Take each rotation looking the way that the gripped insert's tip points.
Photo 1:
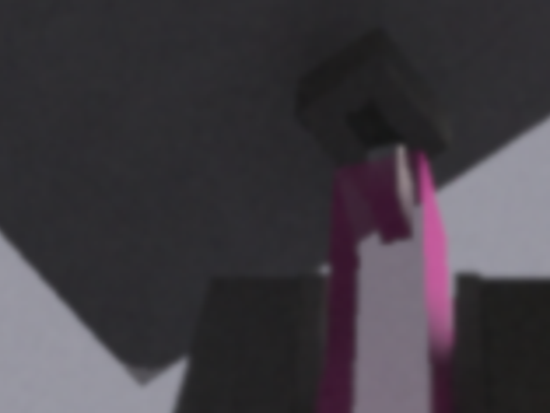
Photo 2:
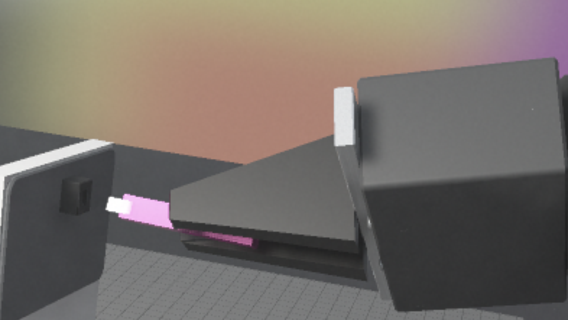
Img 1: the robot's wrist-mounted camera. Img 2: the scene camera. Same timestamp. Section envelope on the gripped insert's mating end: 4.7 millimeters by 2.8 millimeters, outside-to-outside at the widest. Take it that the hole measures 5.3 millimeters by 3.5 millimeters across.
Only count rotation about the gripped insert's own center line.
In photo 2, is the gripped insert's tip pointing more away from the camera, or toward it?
Away
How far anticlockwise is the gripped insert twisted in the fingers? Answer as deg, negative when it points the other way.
15
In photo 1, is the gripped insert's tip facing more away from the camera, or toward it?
Away
